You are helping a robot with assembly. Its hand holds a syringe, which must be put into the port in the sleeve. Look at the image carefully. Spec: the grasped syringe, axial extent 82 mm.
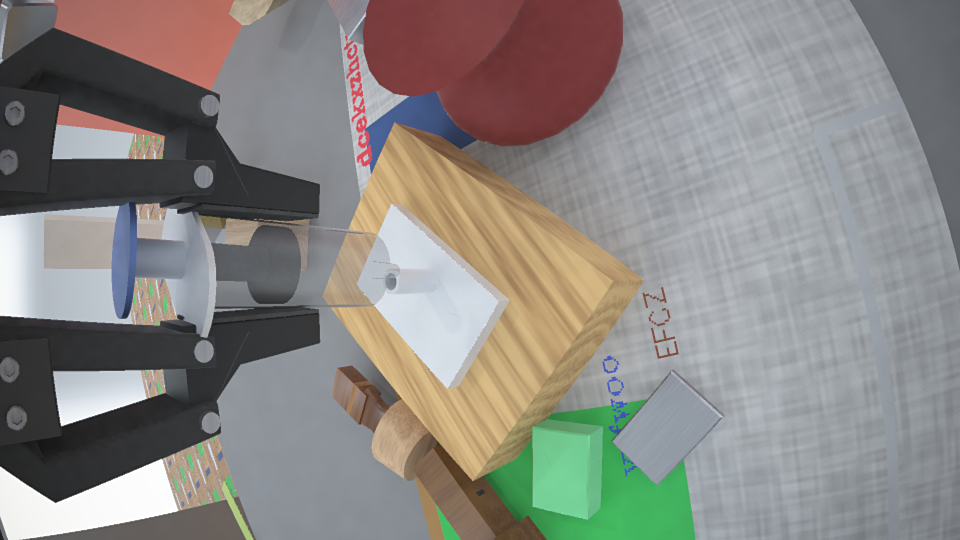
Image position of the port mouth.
(390, 281)

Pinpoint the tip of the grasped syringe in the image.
(395, 270)

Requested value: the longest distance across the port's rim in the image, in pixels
17

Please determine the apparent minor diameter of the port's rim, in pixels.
11

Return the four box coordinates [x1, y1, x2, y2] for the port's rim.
[385, 273, 396, 290]

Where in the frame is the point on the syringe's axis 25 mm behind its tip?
(328, 267)

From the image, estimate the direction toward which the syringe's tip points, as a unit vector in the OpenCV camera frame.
[0.61, 0.04, 0.79]

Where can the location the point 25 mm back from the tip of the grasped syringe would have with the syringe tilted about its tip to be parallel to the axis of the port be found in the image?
(328, 270)

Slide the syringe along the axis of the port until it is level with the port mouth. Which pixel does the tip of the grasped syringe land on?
(404, 271)

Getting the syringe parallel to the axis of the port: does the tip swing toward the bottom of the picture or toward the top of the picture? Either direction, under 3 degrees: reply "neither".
neither

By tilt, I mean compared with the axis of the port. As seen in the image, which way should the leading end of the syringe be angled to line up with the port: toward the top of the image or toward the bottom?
top

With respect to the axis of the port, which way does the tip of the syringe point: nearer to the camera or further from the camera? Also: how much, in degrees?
0 degrees

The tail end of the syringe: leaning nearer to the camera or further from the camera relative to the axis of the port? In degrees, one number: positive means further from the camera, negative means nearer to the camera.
0

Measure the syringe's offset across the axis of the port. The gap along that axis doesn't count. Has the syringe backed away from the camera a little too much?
No

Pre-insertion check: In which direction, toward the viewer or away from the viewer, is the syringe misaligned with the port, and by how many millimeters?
Toward the viewer, 7 mm

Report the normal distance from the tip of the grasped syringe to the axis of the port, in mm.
8
